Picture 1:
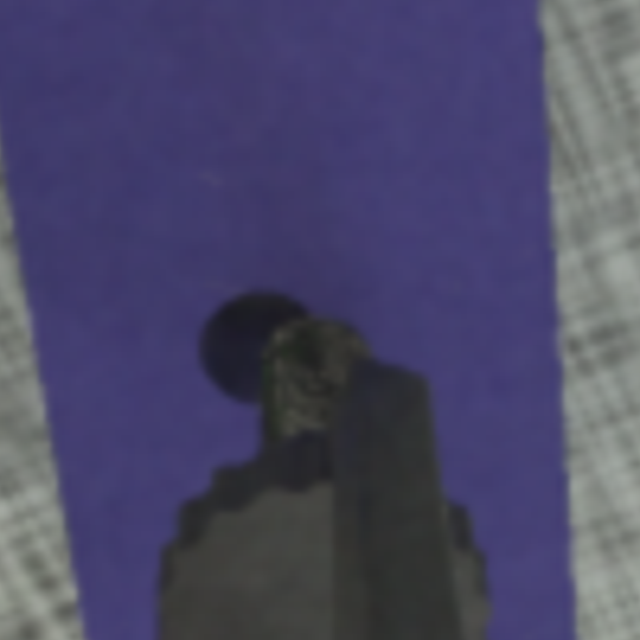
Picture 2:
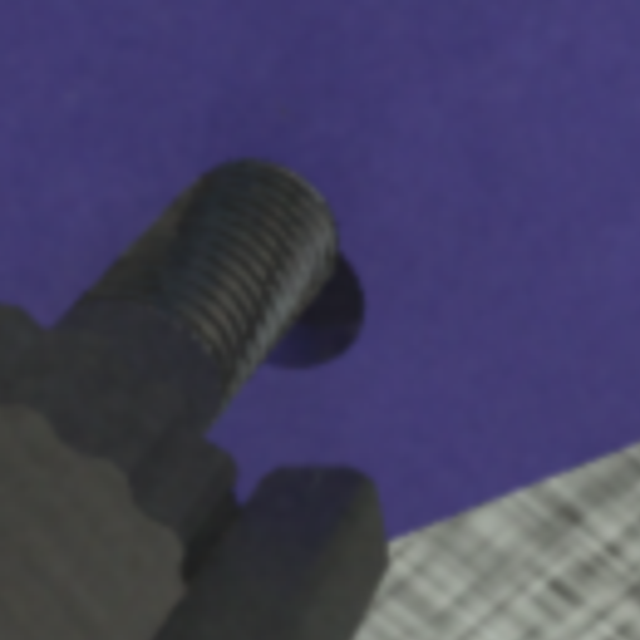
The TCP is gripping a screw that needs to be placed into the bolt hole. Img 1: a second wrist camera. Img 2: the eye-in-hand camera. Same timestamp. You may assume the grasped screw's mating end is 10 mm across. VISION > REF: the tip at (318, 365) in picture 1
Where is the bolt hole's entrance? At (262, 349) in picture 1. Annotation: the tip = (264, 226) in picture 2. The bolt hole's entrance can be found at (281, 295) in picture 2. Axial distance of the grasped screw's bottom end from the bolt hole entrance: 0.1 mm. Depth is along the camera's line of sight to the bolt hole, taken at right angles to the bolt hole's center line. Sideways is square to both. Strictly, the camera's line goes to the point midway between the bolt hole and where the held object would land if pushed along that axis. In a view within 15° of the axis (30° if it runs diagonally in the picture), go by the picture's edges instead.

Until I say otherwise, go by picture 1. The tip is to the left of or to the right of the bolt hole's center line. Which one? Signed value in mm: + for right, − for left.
4.8
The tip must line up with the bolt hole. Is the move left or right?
Left
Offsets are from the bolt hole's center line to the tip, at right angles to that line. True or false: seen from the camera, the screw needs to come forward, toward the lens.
True
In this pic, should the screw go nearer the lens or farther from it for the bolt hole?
Nearer
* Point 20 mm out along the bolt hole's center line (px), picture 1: (259, 459)
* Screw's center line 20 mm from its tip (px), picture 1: (320, 476)
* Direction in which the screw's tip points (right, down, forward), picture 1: [0.01, -0.51, 0.86]
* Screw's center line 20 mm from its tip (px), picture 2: (141, 368)
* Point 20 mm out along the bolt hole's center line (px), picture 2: (163, 445)
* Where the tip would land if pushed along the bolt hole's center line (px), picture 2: (265, 225)
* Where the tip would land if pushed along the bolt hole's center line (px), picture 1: (318, 364)
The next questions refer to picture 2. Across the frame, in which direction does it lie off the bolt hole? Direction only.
left
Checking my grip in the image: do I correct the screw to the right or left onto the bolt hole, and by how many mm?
Right, 3.5 mm
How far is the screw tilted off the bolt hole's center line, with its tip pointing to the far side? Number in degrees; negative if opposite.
0
